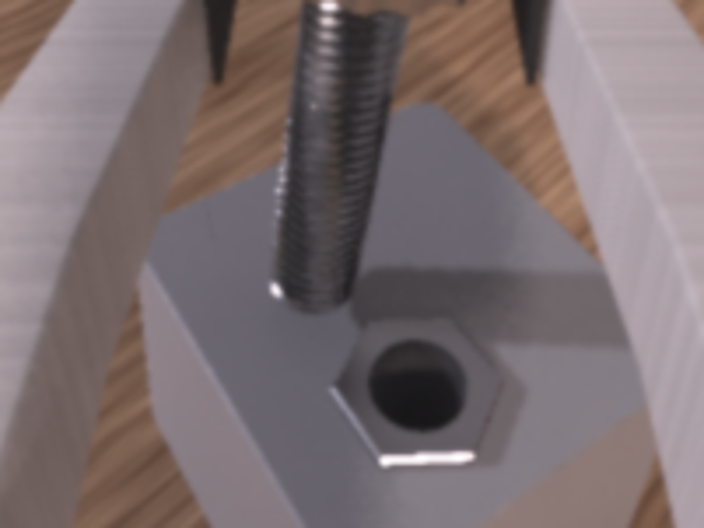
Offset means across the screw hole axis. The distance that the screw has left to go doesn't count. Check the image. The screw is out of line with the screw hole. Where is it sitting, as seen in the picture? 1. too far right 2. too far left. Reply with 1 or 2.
2
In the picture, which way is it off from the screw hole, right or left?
left
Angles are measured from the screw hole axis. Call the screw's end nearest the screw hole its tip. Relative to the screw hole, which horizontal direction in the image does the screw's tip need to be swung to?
Right
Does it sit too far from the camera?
Yes.
